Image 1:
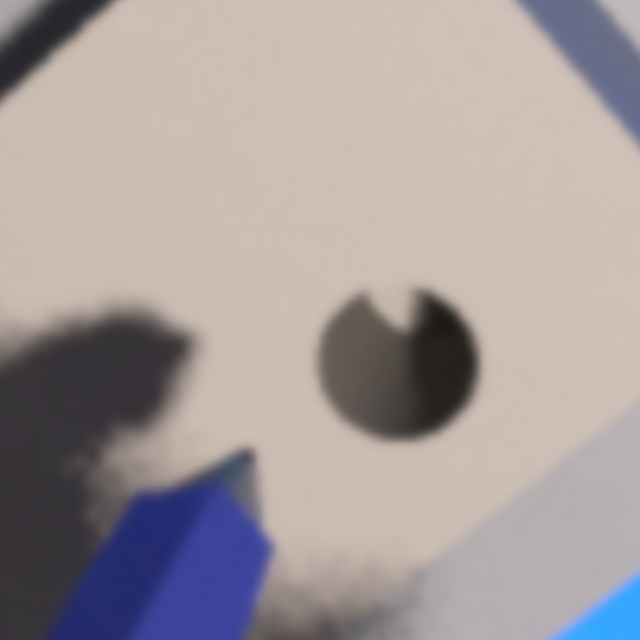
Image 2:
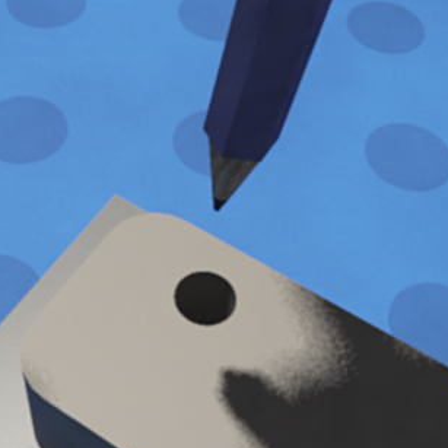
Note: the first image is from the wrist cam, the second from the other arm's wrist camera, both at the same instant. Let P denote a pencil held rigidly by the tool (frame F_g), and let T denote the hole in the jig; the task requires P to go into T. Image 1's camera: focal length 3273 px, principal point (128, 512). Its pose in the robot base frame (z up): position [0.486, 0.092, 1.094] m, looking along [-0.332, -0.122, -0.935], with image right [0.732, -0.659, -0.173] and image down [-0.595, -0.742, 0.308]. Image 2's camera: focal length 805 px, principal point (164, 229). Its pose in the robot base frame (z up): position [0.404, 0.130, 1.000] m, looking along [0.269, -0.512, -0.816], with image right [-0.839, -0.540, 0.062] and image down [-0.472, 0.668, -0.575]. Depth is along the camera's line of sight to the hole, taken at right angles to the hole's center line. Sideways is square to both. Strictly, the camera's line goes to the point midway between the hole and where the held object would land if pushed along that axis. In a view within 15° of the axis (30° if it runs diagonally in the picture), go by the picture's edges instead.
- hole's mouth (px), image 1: (398, 363)
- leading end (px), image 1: (247, 454)
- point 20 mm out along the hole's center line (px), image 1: (367, 447)
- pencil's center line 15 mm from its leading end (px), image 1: (197, 548)
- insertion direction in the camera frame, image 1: [0.17, -0.31, 0.94]
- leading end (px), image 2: (216, 208)
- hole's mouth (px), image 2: (205, 297)
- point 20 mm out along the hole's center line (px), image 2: (218, 234)
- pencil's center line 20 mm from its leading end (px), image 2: (247, 113)
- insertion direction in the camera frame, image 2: [-0.06, 0.57, 0.82]
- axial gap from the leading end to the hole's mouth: 36 mm
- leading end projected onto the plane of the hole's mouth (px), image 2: (193, 329)
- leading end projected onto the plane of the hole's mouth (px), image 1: (319, 305)
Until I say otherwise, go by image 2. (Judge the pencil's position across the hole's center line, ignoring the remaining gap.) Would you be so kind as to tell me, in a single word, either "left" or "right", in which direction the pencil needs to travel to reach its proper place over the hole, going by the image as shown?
right
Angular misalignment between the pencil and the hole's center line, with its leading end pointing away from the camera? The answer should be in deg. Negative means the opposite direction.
1
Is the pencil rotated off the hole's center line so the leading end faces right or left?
left
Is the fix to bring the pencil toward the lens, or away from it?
Away from the lens, 7 mm.
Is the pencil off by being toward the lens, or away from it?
Toward the lens, 7 mm.
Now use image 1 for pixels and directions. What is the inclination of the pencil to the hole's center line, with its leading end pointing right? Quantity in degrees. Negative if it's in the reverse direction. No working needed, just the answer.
1
